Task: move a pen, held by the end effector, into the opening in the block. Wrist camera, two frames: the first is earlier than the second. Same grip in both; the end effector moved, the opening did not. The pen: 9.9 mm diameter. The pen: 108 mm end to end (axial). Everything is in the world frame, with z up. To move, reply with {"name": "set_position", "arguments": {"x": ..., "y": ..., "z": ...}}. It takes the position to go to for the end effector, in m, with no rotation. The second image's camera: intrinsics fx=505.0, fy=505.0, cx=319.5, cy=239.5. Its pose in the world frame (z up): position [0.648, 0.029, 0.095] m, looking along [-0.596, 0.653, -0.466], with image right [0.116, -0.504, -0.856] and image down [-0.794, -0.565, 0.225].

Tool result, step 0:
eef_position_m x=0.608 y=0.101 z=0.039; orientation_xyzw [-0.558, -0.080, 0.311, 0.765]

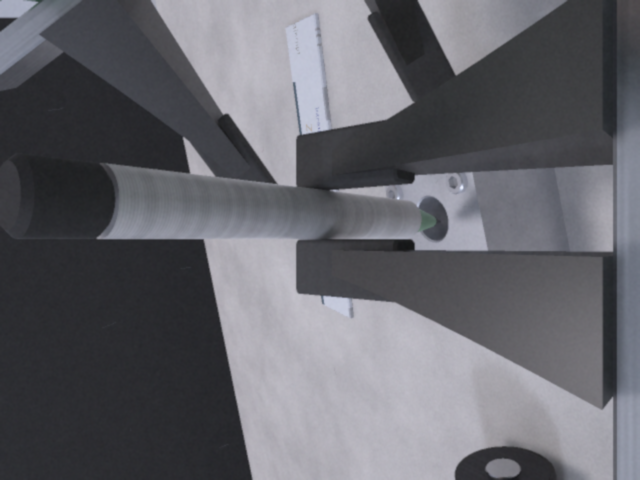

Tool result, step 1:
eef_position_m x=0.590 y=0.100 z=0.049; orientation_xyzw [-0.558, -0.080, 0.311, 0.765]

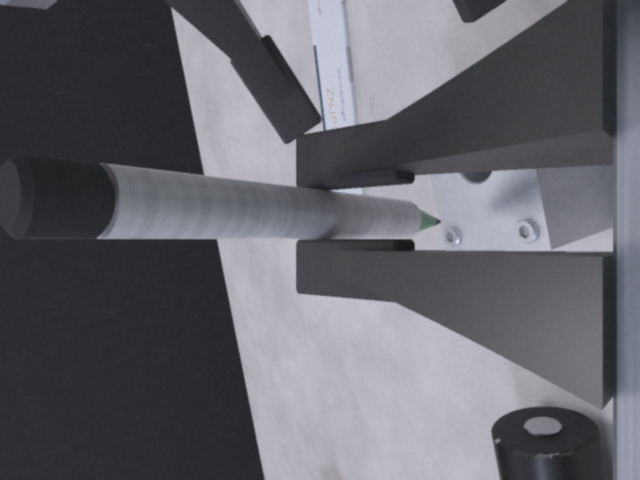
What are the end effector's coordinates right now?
x=0.590 y=0.100 z=0.049

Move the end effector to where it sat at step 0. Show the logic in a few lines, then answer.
Now at x=0.590 y=0.100 z=0.049
Move by x=0.018 y=0.001 z=-0.010
x: 0.590 + 0.018 = 0.608
y: 0.100 + 0.001 = 0.101
z: 0.049 - 0.010 = 0.039
=> {"name": "set_position", "arguments": {"x": 0.608, "y": 0.101, "z": 0.039}}

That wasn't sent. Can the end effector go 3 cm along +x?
{"name": "set_position", "arguments": {"x": 0.620, "y": 0.100, "z": 0.049}}
